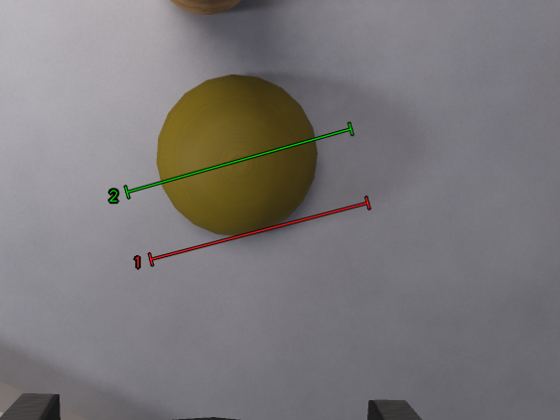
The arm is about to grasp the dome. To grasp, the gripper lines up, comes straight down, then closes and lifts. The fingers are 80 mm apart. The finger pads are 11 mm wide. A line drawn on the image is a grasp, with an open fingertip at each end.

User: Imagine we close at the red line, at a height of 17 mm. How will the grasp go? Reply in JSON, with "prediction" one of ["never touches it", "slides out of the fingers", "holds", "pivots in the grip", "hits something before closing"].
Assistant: {"prediction": "slides out of the fingers"}
